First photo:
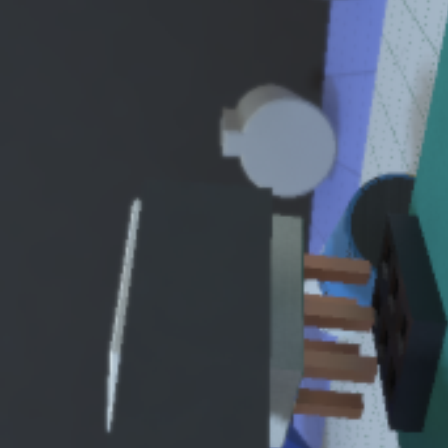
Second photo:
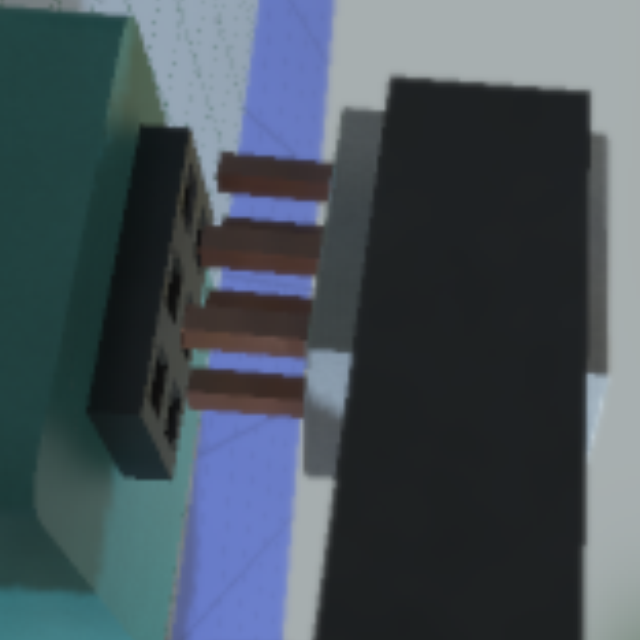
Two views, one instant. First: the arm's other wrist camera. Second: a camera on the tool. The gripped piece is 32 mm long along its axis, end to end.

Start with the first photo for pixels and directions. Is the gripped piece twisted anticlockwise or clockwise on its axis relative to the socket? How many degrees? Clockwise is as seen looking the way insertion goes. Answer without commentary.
15 deg clockwise
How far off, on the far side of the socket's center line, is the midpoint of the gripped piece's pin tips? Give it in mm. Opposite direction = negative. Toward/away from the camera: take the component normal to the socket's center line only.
3.3
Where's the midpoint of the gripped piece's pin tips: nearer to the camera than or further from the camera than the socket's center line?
Further
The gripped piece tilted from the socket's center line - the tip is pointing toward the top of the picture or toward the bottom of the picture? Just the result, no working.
Down
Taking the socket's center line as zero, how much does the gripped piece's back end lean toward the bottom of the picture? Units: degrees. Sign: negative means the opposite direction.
-2
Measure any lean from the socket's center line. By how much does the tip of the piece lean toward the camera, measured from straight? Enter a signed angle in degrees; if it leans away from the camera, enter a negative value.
-2°
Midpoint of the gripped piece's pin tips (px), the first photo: (365, 338)
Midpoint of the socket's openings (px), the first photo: (388, 316)
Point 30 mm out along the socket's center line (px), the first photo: (152, 300)
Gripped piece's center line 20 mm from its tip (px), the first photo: (212, 323)
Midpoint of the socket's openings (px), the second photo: (181, 306)
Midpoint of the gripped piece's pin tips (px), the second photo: (204, 277)
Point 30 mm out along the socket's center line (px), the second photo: (542, 331)
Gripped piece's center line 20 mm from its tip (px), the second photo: (451, 300)
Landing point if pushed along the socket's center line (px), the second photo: (175, 275)
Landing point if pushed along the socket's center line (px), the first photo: (382, 339)
